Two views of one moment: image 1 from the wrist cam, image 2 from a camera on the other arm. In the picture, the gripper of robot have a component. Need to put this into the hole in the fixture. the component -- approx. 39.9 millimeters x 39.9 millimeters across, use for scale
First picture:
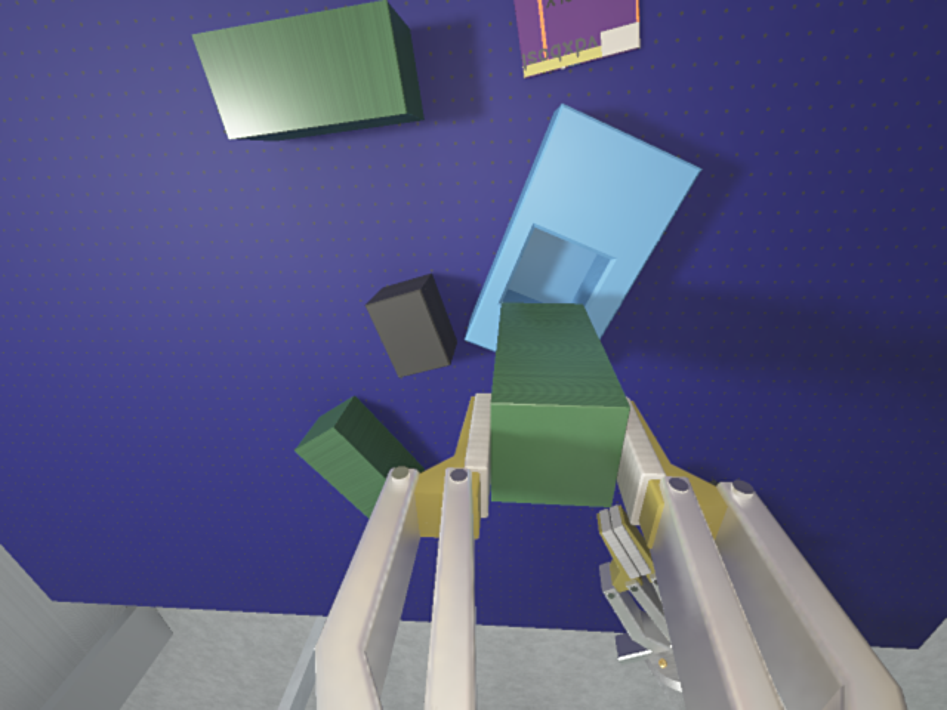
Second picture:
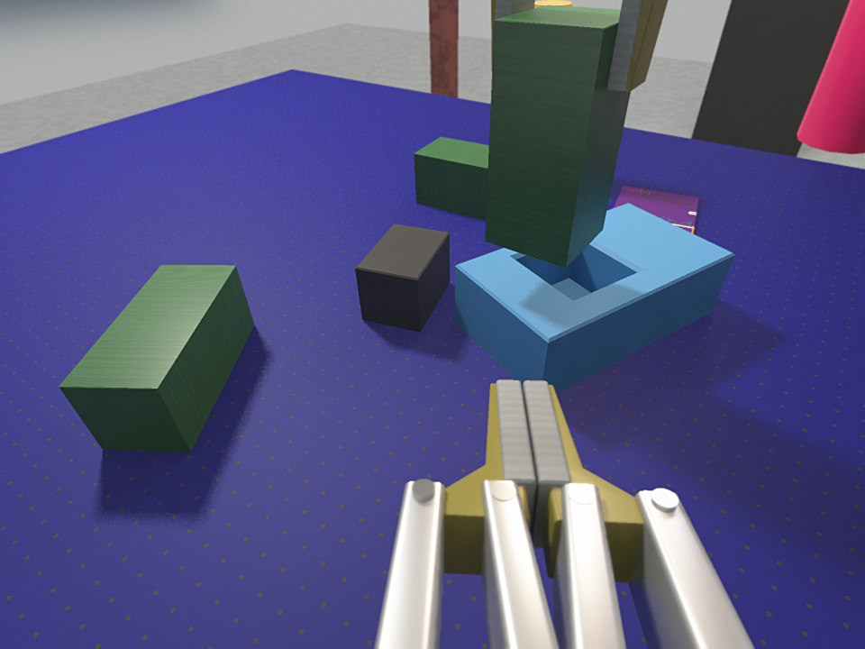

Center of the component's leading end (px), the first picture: [539, 339]
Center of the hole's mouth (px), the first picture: [554, 282]
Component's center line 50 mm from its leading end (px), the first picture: [546, 392]
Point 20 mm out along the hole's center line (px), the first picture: [558, 294]
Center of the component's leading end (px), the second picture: [544, 236]
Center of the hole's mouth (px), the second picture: [575, 262]
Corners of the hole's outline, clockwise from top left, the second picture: [514, 256], [576, 233], [638, 269], [573, 297]
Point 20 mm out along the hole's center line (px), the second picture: [581, 227]
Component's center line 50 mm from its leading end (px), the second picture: [558, 125]
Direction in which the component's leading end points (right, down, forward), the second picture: [0.03, 0.78, 0.62]
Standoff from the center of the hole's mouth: 23.6 mm
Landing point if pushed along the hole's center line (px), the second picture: [539, 278]
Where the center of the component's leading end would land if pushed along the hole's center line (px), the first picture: [537, 322]
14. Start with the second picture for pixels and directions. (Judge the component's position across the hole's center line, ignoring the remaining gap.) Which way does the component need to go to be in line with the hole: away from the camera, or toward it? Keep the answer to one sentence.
It needs to go away from the camera.
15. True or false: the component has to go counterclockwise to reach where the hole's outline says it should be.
False.
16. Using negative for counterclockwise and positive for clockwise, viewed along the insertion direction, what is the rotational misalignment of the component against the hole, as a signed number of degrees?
-22°
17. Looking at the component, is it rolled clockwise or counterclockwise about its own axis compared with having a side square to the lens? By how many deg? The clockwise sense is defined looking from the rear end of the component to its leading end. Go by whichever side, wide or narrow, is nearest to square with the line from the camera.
Clockwise, 24 deg
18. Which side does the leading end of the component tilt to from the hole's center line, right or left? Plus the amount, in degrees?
0 deg
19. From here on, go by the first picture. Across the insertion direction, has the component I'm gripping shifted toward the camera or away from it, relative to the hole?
It has shifted away from the camera.
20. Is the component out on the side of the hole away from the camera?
Yes
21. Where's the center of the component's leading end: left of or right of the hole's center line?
Left
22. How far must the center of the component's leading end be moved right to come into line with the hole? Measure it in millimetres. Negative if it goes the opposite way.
14.1
